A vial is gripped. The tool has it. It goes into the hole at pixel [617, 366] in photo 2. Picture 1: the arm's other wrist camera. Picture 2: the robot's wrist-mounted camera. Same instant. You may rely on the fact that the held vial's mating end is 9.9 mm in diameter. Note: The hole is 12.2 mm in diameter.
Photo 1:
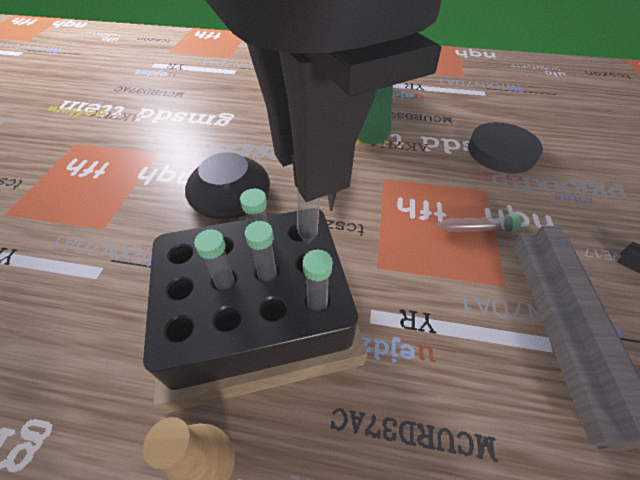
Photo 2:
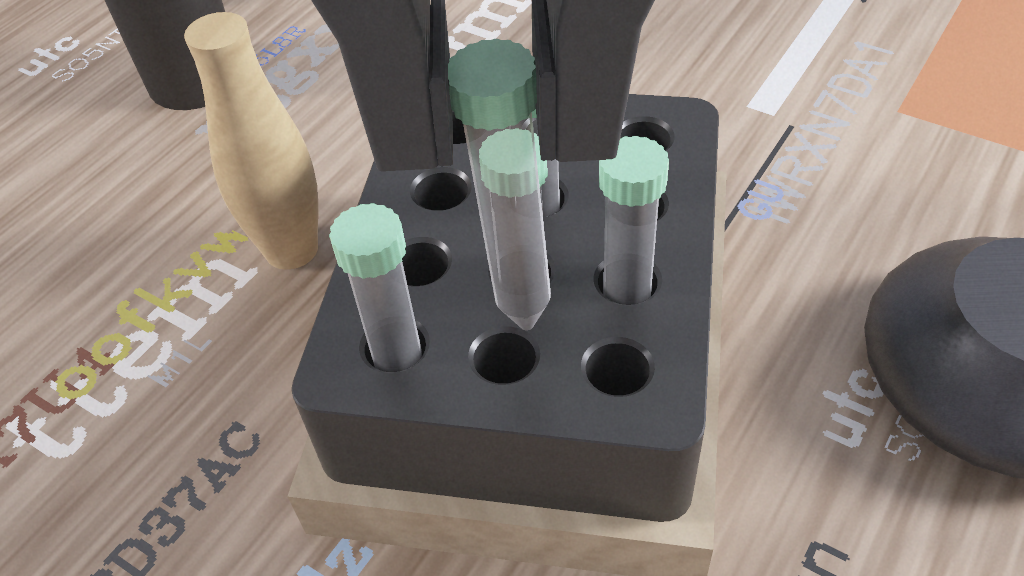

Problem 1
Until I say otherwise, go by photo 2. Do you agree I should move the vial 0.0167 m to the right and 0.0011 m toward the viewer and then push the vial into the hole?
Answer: No. Swing the vial's rear end 2° to the right, pivoting on its tip. Then make that move, and guide it straight in.
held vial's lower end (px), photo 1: (307, 241)
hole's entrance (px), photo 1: (299, 232)
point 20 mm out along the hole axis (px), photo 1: (298, 207)
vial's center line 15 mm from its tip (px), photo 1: (308, 223)
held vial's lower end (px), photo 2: (527, 324)
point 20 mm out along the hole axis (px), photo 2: (620, 299)
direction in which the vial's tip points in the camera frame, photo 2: [0.10, 0.61, 0.78]
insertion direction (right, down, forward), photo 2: [0.06, 0.63, 0.77]
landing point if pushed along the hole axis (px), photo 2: (529, 362)
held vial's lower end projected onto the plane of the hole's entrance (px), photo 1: (307, 255)
